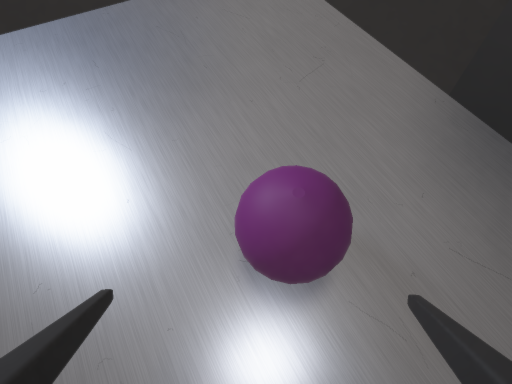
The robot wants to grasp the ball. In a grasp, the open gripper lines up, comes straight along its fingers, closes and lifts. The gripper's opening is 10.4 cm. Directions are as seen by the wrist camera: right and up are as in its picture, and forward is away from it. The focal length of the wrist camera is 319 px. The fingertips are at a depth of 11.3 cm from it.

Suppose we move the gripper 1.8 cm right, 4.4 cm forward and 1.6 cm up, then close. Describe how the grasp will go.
It's held firmly, and lifts cleanly.
